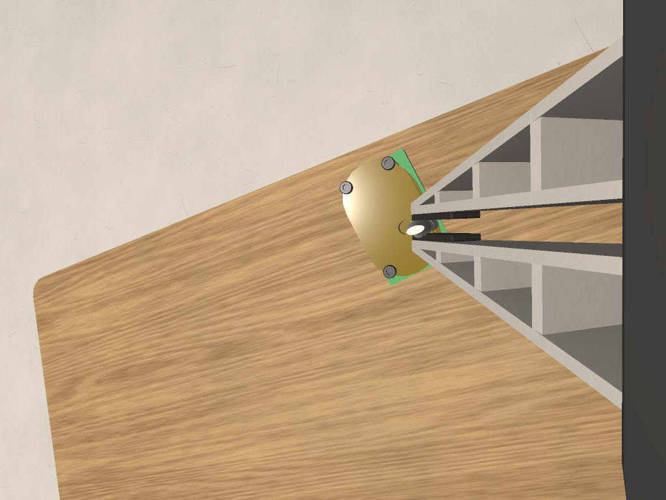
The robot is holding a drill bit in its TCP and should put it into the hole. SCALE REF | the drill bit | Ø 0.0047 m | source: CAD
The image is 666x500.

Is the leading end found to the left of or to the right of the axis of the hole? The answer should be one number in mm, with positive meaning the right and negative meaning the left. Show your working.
Leading end at [432, 224], hole at [405, 227]
Gap along the axis ≈ 3.0 mm
Pushed straight in, it lands at [433, 224]
Its miss has a component of 27.7 px to the right
Scale that way ≈ 2.43 px/mm
Offset = 27.7 / 2.43 = 11.4 mm
Answer: +11.4
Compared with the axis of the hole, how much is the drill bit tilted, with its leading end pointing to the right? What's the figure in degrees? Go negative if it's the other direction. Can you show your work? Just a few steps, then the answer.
Leading end at [432, 224]
50 mm back along its center line: [422, 227]
If it were straight, that would be at [421, 226]
The difference has a component of 0.6 px to the right
At about 3.42 px/mm, that's 0.6 / 3.42 = 0.2 mm
Its back end leans asin(0.2 / 50) = 0° that way
Answer: 0
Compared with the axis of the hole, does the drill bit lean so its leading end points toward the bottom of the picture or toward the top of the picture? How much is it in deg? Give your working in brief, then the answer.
Leading end at [432, 224]
50 mm back along its center line: [422, 227]
If it were straight, that would be at [421, 226]
The difference has a component of 1.0 px toward the bottom of the picture
At about 3.37 px/mm, that's 1.0 / 3.37 = 0.3 mm
Its back end leans asin(0.3 / 50) = 0° that way
Answer: 0 degrees
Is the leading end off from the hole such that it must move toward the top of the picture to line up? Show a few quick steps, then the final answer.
Leading end at [432, 224], hole at [405, 227]
Gap along the axis ≈ 3.0 mm
Pushed straight in, it lands at [433, 224]
Its miss has a component of 3.3 px toward the top of the picture
Scale that way ≈ 2.4 px/mm
Offset = 3.3 / 2.4 = 1.4 mm
Answer: no
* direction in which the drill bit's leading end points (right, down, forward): [0.28, -0.08, 0.96]
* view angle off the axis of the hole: 7 degrees
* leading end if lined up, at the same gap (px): [404, 227]
